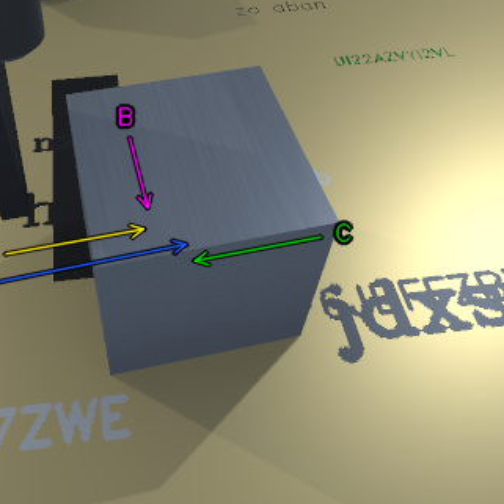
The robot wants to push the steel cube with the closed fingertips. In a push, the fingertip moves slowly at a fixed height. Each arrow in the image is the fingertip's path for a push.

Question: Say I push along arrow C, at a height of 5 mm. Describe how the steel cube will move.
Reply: It slides along with almost no turn.
